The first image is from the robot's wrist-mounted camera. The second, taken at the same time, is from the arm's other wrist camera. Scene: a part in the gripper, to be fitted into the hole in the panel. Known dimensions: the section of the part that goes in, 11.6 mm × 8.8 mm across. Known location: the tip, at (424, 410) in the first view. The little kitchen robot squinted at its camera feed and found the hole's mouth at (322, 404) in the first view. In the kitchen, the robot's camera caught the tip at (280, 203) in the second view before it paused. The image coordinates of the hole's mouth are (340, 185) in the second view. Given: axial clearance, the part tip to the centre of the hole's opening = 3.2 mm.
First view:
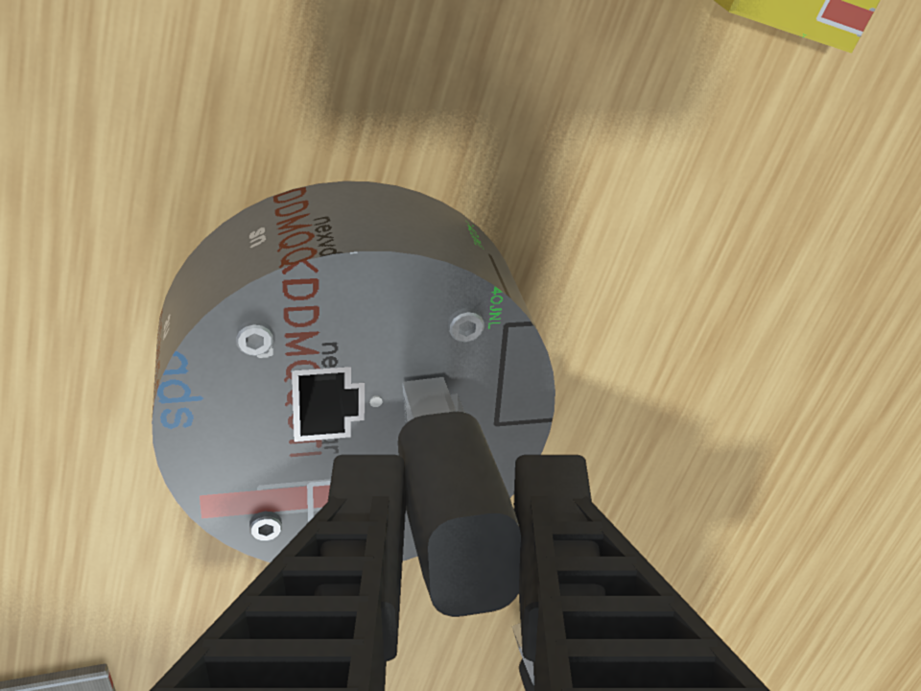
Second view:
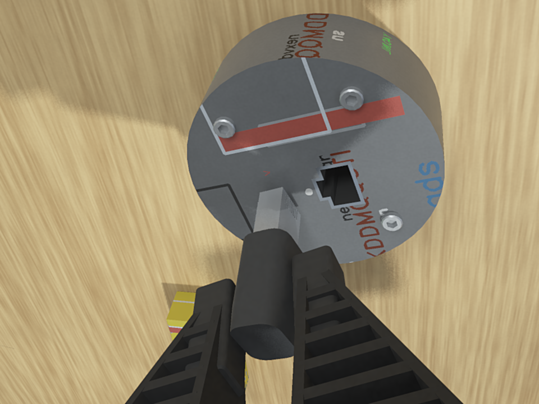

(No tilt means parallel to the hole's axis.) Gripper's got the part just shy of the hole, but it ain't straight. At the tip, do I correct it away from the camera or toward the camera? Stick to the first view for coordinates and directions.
Toward

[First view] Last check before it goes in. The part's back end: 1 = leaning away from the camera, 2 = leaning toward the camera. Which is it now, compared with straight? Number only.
2

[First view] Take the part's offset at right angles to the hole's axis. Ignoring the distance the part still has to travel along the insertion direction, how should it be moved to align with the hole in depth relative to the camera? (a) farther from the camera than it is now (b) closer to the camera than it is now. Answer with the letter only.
b

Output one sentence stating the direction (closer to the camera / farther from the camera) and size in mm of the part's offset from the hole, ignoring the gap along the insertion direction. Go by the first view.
The part is 3.1 mm farther from the camera.

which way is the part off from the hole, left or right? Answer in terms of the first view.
right

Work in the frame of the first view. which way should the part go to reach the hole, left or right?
left
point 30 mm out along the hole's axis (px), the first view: (342, 536)
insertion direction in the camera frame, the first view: [-0.20, -0.56, 0.81]
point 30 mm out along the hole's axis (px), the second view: (328, 270)
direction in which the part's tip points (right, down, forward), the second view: [0.10, -0.75, 0.66]
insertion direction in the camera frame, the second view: [0.17, -0.64, 0.75]
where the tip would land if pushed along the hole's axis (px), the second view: (282, 195)
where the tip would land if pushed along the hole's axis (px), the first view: (421, 398)
